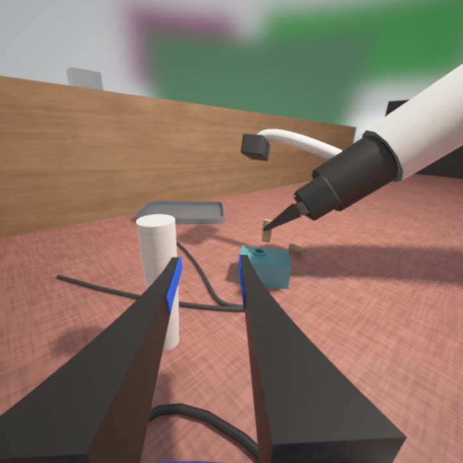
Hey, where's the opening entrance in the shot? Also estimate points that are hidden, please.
(259, 251)
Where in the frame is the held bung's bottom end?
(265, 241)
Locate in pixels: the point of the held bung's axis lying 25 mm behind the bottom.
(268, 221)
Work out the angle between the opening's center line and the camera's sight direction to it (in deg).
63.7°
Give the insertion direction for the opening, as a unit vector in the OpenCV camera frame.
[-0.03, 0.93, 0.37]
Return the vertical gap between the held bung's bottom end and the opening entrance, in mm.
11 mm
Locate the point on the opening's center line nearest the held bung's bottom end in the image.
(260, 243)
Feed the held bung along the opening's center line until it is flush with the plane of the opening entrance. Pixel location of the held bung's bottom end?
(265, 249)
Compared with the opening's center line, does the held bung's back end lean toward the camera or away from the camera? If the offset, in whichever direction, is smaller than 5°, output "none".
away
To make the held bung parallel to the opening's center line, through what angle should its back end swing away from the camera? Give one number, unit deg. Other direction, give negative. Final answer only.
-9.2
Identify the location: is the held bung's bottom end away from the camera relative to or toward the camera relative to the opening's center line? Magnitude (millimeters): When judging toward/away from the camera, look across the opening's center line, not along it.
Unclear from this view: probably between 2 mm away and 14 mm away. A closer look or another angle would help.
